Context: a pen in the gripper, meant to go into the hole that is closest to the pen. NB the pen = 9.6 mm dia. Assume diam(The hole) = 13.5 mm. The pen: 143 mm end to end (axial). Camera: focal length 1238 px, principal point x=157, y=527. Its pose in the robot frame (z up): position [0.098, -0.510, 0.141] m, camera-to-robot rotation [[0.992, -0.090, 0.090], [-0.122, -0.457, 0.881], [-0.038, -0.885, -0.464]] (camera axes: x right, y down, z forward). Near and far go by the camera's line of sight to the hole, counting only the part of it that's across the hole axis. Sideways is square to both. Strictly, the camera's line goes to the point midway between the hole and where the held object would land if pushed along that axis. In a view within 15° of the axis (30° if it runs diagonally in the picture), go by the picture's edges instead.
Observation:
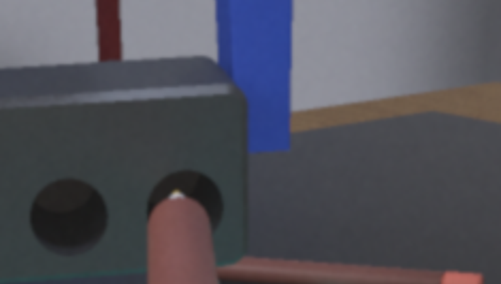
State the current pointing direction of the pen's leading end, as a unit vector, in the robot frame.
[0.12, 0.99, 0.05]
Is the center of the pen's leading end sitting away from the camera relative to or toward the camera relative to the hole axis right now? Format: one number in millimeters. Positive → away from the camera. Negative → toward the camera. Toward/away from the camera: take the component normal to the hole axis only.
-3.6
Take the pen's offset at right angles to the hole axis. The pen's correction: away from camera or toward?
Away from the camera.
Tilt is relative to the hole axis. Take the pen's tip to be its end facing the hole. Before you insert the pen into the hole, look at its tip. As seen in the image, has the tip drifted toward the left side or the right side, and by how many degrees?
The right side, 6 degrees
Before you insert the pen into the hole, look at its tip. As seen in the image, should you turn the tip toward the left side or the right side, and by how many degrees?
The left side, 6 degrees
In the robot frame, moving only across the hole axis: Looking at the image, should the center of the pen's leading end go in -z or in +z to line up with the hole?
-z
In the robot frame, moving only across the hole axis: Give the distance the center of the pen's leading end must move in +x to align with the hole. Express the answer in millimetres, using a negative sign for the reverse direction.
1.7
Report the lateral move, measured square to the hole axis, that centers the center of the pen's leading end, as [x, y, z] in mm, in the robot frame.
[1.7, 0.2, -3.2]
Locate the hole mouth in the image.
x=185, y=209
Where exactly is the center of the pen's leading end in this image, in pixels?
x=176, y=194
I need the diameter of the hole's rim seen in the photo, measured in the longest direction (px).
79 px
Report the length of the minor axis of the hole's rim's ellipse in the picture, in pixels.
75 px
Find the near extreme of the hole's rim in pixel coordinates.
x=167, y=174
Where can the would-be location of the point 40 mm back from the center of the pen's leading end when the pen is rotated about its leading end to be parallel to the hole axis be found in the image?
x=214, y=271
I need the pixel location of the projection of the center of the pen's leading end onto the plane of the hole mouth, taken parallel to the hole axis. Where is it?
x=175, y=191
